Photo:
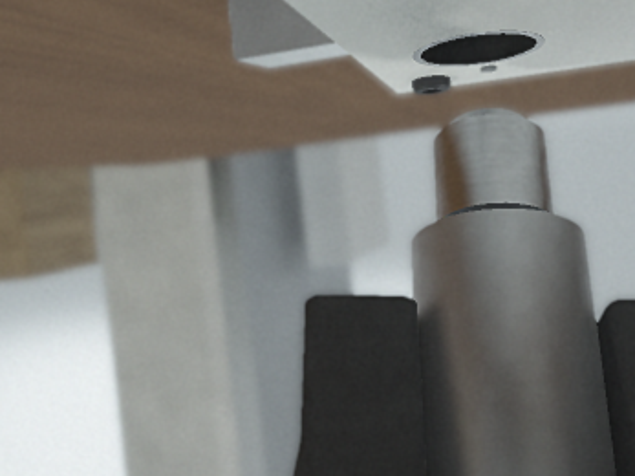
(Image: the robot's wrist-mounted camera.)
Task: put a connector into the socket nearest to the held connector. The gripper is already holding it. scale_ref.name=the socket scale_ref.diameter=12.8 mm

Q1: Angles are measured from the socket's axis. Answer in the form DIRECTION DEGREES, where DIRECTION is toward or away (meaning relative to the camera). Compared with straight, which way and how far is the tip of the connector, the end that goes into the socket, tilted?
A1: away 19
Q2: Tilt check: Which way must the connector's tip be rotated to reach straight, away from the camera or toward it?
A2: The tip must be rotated 19° toward the camera.
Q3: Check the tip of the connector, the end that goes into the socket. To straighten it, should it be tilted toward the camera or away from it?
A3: Toward the camera
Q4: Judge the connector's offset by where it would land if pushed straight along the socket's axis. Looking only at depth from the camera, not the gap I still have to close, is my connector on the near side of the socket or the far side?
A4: It's on the far side.
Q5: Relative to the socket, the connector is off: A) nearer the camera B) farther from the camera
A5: B
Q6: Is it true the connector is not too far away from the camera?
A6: No
